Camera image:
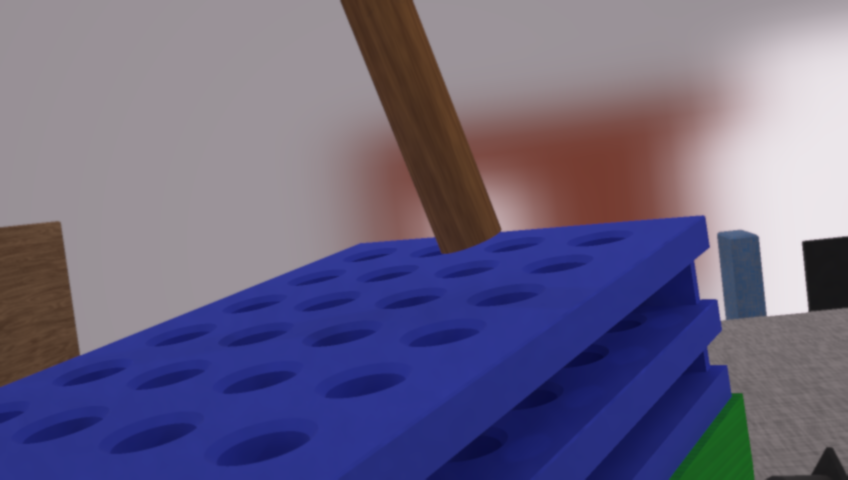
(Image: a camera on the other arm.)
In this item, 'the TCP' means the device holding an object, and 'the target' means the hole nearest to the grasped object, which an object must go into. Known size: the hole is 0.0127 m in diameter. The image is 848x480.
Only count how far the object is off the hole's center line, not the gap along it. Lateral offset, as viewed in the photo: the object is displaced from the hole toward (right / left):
Left

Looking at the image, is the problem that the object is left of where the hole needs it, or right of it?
It's left of it.

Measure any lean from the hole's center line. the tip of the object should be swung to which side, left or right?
left

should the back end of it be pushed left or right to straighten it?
right
